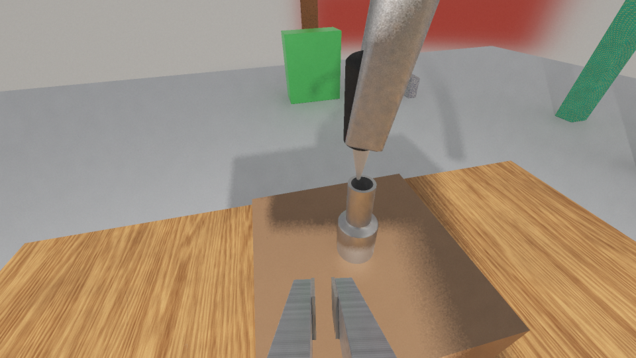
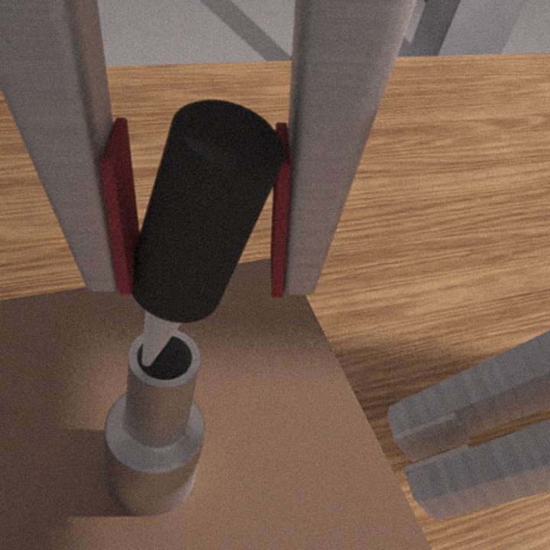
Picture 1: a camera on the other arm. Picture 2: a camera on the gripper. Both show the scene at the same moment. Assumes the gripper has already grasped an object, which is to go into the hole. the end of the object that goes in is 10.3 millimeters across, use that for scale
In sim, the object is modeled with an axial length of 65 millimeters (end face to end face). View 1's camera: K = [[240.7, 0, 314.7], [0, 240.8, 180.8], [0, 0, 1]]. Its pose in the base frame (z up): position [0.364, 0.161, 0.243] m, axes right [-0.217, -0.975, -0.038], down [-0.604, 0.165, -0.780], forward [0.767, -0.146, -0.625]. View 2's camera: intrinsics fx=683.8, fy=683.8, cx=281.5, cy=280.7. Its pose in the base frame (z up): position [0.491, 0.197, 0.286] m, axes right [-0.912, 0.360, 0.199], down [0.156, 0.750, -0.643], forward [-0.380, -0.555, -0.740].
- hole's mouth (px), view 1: (362, 183)
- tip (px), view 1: (358, 178)
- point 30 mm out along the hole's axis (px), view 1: (367, 134)
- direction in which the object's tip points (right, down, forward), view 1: [0.06, 0.68, 0.73]
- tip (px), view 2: (146, 362)
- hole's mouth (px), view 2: (164, 356)
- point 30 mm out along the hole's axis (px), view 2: (176, 267)
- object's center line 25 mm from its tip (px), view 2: (172, 292)
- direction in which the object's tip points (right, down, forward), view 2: [-0.34, 0.61, 0.71]
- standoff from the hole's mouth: 0.03 cm
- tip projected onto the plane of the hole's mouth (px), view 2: (146, 362)
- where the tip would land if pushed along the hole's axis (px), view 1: (358, 179)
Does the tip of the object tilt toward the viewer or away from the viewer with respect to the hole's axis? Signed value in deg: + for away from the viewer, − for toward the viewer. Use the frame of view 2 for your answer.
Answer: 0
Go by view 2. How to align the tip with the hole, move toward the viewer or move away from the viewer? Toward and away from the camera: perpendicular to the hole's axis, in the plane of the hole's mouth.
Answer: away
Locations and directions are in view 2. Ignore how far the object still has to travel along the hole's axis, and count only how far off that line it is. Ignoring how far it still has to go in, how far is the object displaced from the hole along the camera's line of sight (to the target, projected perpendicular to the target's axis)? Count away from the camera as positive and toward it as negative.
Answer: -2.0 mm
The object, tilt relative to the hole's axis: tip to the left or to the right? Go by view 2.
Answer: left
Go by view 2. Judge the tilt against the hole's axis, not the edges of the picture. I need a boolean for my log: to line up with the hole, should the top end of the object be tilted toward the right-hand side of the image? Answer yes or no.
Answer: no
